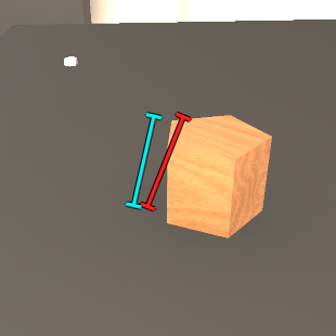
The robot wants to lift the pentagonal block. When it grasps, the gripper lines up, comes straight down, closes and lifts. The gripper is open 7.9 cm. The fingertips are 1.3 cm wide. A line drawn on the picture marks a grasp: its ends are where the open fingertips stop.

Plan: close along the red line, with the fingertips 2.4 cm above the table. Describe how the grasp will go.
It's held firmly, and lifts cleanly.
